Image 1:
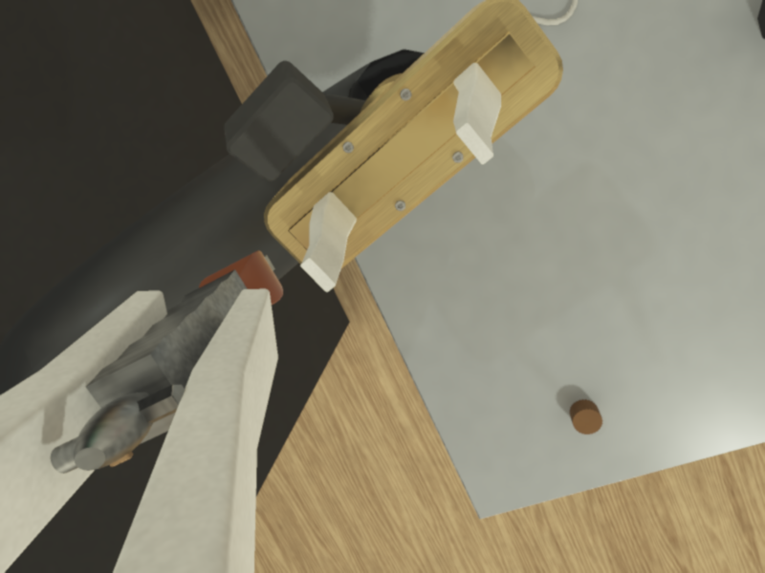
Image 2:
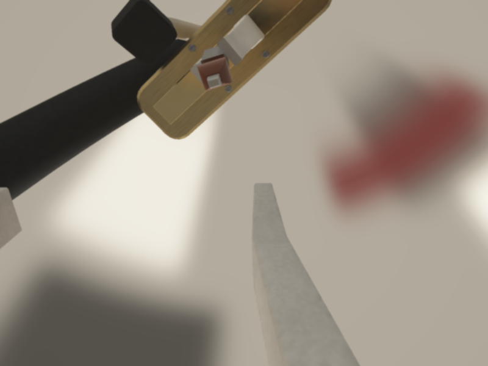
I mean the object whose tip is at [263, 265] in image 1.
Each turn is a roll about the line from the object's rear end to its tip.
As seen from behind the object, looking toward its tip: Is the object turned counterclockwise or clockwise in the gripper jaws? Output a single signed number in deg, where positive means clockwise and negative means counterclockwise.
-26
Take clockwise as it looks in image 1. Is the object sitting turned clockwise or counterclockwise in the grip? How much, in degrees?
counterclockwise, 26°
